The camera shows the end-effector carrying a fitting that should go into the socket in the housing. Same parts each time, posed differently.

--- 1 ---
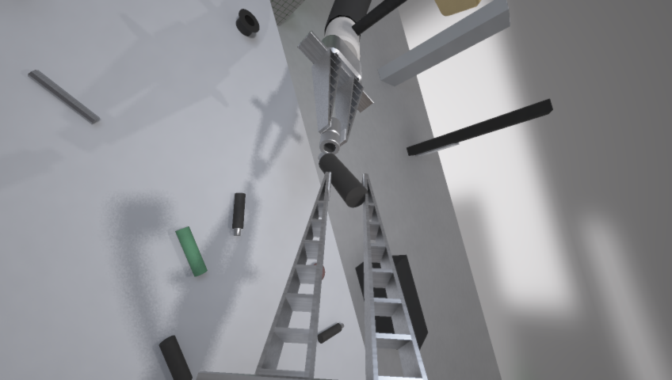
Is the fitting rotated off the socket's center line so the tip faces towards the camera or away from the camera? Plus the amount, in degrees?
Away, 20°
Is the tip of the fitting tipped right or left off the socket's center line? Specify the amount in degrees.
Left, 22°

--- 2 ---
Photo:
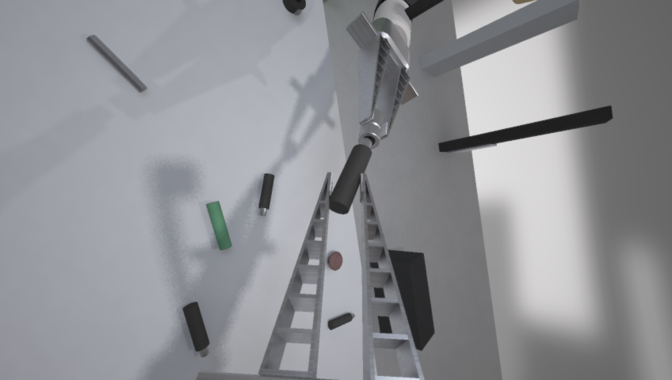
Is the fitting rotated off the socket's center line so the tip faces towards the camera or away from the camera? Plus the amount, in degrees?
Towards, 3°
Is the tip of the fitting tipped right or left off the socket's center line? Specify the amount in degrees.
Right, 9°

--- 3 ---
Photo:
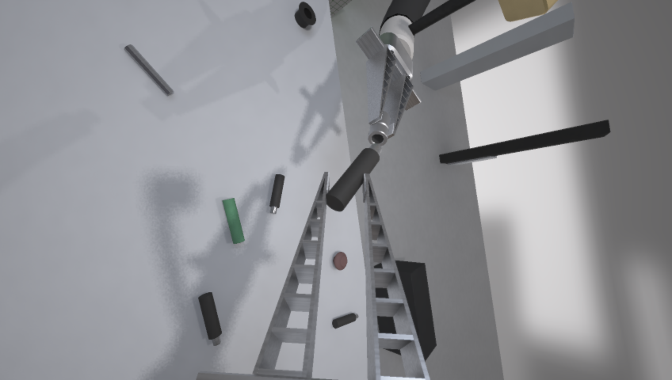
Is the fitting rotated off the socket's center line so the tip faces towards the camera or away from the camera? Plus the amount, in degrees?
0°
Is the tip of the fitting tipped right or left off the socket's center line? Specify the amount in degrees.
Right, 19°

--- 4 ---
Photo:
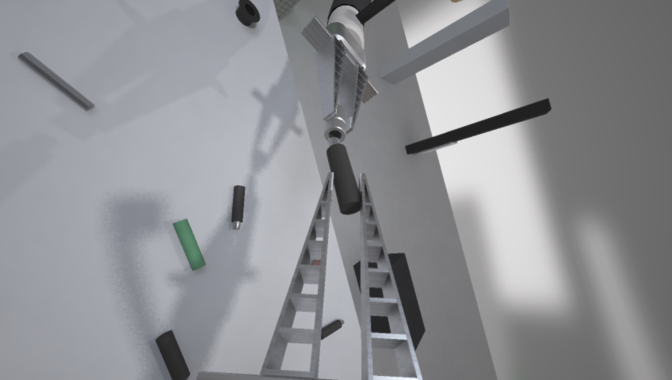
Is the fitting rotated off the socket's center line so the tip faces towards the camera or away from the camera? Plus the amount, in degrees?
Towards, 3°
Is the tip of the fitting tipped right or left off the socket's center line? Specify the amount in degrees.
Left, 14°

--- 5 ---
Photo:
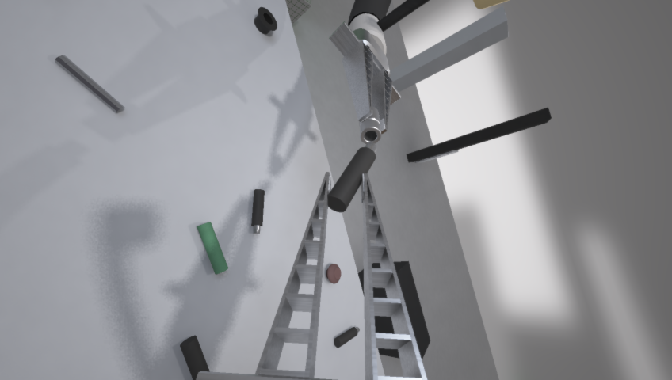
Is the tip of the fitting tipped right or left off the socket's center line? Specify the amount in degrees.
Right, 24°

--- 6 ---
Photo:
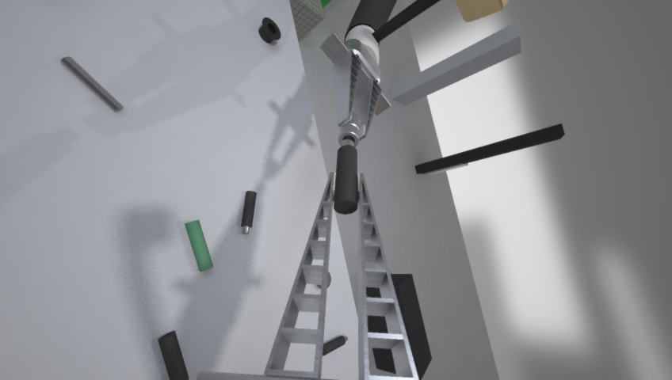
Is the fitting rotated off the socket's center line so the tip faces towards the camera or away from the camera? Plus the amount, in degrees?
Towards, 4°
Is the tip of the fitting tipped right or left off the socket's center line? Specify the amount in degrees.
Left, 3°

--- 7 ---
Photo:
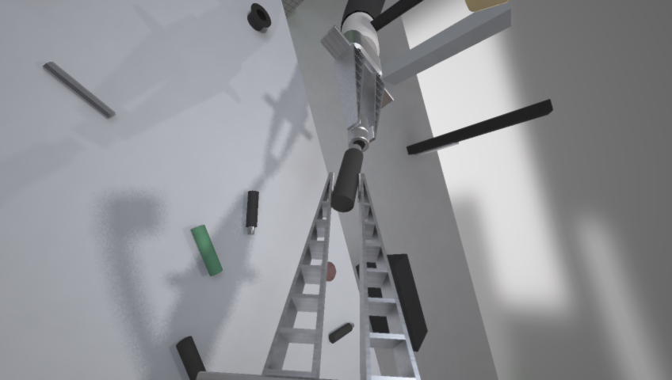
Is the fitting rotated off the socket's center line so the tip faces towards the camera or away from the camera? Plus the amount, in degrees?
Away, 7°
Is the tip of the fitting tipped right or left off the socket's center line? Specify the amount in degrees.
Right, 8°
